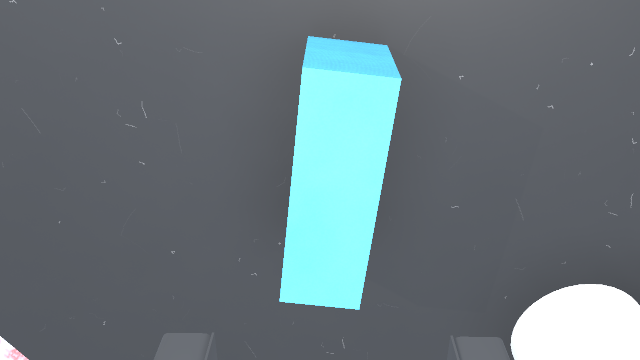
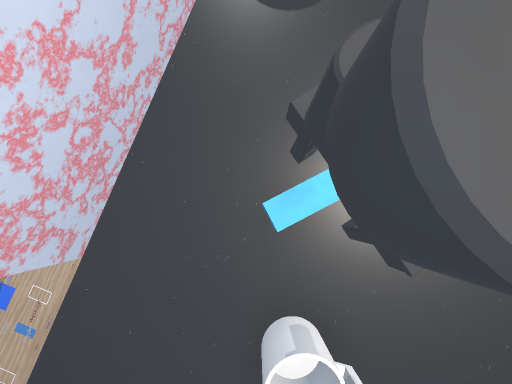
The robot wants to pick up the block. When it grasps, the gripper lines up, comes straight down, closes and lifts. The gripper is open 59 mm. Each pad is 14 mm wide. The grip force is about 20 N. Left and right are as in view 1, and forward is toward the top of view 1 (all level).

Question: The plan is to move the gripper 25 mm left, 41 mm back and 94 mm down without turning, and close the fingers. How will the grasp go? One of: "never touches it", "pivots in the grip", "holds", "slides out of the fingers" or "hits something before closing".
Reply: hits something before closing
